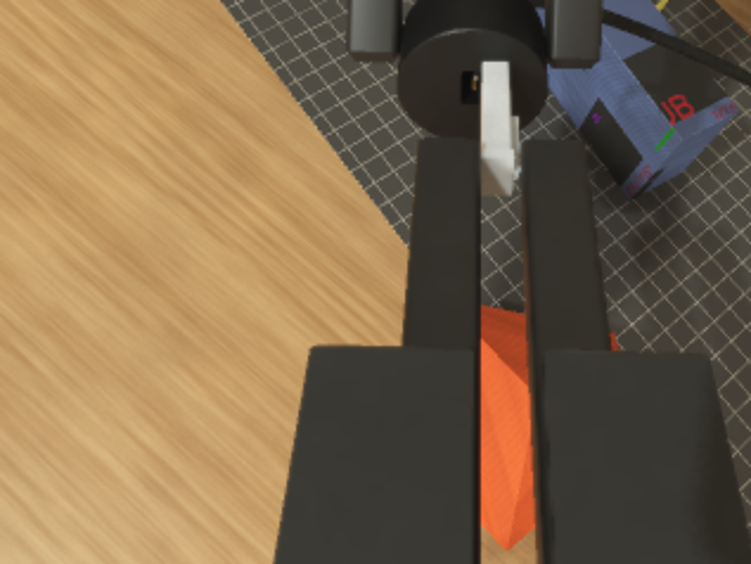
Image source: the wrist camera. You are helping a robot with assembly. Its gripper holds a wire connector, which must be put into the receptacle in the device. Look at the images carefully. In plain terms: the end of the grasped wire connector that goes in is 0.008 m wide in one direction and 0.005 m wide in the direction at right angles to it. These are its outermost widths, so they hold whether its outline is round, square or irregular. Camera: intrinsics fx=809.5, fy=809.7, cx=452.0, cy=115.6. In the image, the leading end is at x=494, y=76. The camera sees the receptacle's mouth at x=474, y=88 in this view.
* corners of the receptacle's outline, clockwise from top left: x=461, y=71, x=490, y=72, x=487, y=104, x=460, y=104
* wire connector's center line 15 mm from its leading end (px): x=495, y=132
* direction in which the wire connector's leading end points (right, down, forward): [0.03, -0.69, 0.72]
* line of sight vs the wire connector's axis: 41 degrees
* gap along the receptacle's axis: 0.1 mm
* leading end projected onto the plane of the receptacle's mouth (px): x=494, y=76

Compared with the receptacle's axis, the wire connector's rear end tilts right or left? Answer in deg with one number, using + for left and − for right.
0

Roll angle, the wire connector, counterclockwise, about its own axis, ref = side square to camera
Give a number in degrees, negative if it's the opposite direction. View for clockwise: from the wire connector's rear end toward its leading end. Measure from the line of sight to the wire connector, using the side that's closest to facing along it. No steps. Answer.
-3

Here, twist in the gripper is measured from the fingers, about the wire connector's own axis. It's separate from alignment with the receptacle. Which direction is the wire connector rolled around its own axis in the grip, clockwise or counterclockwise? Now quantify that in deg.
0 degrees

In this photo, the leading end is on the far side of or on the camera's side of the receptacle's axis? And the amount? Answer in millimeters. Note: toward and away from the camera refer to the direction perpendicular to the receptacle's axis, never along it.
3.0 mm to the camera's side

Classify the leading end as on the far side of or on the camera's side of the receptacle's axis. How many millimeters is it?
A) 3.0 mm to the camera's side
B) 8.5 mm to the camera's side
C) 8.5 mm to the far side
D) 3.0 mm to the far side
A
